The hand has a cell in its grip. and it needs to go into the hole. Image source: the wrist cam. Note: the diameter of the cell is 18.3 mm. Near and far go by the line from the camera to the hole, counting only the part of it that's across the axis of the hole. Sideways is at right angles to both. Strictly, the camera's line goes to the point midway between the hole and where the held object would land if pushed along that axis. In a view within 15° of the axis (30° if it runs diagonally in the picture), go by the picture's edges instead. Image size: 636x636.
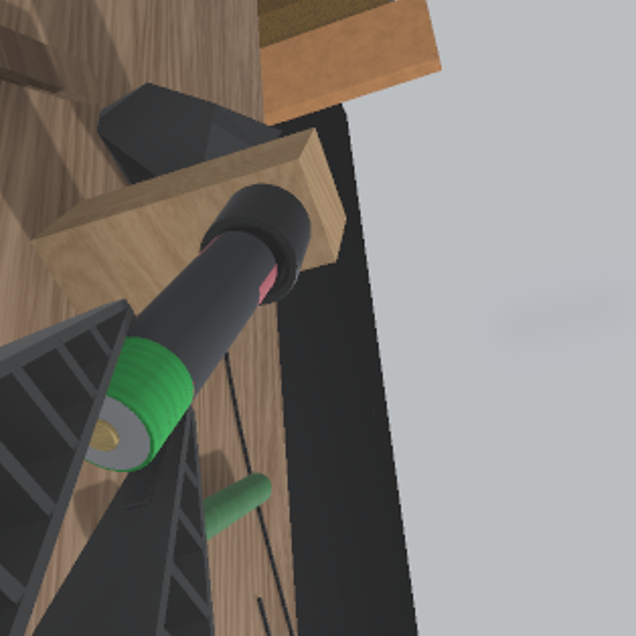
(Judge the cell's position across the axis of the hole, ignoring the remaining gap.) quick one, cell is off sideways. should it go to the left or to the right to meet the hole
to the right

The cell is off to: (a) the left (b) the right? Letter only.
a

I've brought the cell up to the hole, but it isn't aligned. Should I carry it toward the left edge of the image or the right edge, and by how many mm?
The right edge, 1 mm

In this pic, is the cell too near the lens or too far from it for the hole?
Too near

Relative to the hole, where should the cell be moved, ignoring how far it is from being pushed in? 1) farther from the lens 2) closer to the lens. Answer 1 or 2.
1

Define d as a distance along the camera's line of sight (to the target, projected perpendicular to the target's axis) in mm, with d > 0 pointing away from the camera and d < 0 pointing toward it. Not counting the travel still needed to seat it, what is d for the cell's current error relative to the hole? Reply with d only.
-1

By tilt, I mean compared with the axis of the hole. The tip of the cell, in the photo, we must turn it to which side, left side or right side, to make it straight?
left
